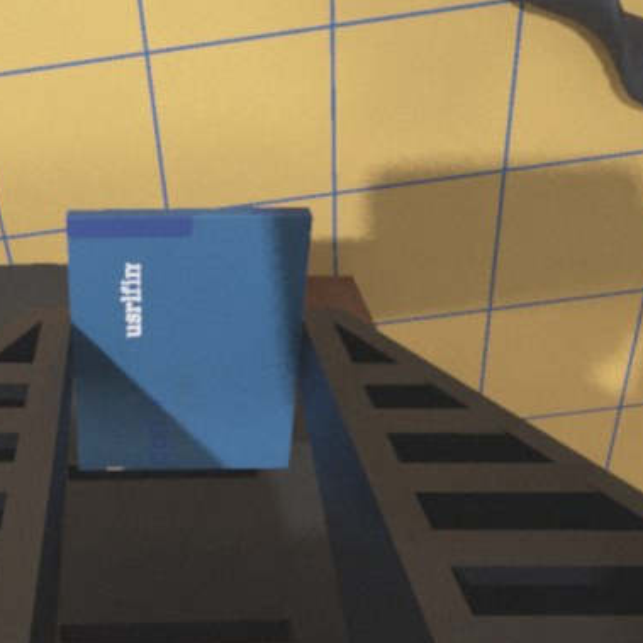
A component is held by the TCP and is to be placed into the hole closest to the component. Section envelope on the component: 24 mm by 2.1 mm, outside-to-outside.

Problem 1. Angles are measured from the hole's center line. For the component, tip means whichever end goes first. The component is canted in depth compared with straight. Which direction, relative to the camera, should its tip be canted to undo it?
Away from the camera
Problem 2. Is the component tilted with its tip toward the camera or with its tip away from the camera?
It's tilted 3° with its tip toward the camera.
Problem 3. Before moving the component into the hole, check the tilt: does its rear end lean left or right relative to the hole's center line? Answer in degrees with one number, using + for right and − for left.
-1
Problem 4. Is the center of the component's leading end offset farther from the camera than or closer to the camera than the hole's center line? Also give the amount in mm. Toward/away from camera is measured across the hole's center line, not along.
7.8 mm closer
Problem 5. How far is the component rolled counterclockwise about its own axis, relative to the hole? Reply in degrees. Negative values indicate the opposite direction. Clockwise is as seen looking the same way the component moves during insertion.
-1
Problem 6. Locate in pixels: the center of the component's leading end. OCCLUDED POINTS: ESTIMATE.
(183, 464)
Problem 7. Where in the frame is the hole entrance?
(163, 471)
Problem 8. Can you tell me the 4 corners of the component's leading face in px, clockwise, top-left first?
(80, 459), (284, 457), (287, 469), (79, 471)
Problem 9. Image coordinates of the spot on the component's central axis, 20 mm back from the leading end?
(186, 316)
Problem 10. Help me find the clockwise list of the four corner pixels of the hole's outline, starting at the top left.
(67, 464), (257, 461), (260, 477), (67, 481)
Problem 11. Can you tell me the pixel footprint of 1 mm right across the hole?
7.7
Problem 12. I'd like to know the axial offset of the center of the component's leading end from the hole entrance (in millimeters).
8.9
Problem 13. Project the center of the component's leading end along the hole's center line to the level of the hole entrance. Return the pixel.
(180, 517)
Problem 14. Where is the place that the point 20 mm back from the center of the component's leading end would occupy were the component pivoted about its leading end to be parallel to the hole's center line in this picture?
(189, 322)
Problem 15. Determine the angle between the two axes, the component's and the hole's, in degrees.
3
